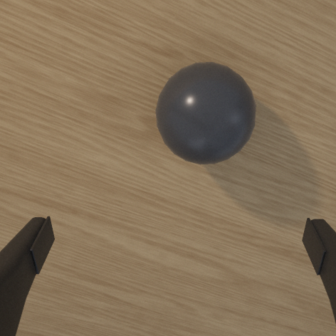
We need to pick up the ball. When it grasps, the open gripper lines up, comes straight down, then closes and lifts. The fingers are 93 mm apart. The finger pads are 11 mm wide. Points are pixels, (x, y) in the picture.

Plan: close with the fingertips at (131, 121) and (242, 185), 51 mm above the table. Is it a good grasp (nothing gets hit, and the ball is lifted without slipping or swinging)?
No
